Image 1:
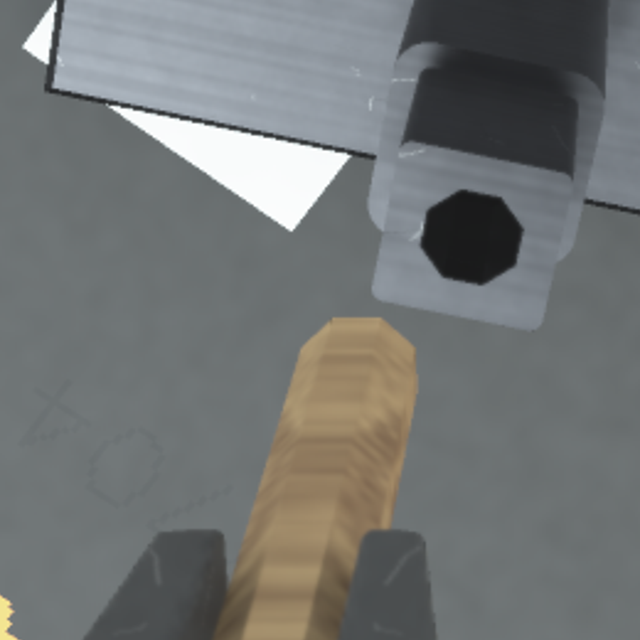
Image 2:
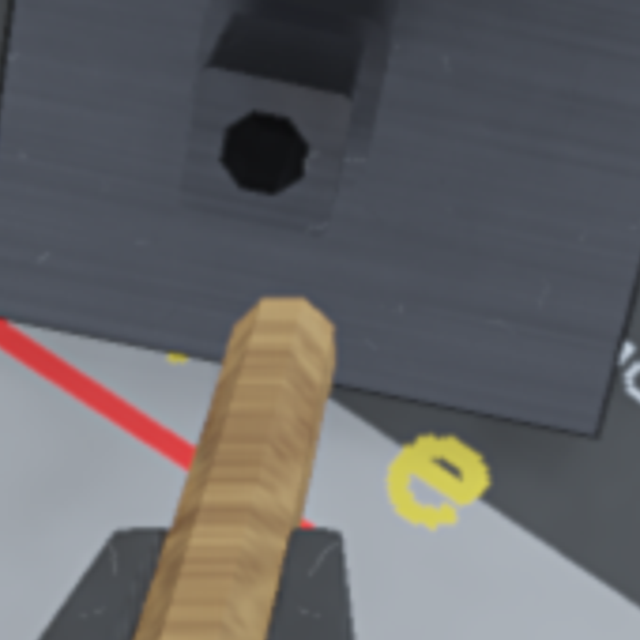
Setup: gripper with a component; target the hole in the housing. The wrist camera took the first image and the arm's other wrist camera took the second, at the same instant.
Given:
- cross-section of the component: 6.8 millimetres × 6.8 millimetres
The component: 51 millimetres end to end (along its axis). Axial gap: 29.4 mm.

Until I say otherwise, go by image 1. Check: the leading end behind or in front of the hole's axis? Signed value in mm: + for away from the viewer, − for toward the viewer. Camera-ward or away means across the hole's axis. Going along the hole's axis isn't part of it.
-2.6
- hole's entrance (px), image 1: (471, 237)
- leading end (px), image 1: (360, 367)
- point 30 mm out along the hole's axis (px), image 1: (439, 427)
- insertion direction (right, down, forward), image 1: [0.00, -0.38, 0.93]
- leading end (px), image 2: (285, 342)
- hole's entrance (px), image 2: (264, 153)
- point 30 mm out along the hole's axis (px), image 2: (213, 296)
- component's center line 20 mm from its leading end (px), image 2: (250, 478)
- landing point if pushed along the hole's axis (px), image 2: (323, 196)
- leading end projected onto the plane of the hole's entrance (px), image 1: (403, 189)
